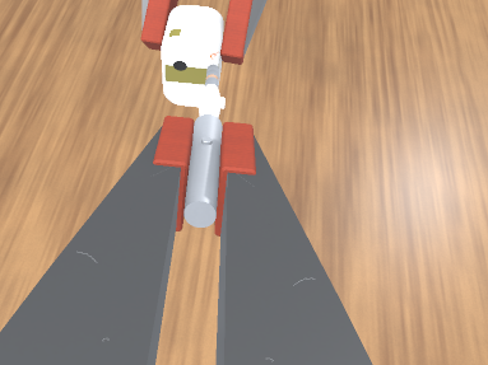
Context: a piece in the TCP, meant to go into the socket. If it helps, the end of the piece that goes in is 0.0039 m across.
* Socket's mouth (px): [180, 65]
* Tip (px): [213, 69]
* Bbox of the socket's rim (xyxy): [173, 60, 186, 70]
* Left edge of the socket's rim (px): [173, 64]
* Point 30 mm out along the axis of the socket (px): [164, 139]
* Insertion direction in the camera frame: [0.15, -0.67, 0.73]
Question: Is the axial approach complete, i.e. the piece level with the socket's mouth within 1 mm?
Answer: Yes
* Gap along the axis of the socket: 1 mm
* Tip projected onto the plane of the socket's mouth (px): [213, 68]
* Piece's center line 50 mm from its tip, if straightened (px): [191, 206]
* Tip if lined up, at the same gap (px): [179, 67]
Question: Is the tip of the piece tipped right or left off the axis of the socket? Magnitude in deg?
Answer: Left, 0.8°
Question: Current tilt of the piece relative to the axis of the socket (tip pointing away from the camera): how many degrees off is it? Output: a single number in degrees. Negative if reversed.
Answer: 20.6
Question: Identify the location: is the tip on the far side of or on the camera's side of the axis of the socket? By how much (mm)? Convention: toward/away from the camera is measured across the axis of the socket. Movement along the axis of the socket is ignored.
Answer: Camera's side, 2 mm
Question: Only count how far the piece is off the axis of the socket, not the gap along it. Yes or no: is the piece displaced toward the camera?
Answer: Yes
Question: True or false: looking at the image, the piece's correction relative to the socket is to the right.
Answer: False
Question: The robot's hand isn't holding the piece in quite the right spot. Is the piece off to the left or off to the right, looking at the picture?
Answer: It's off to the right.
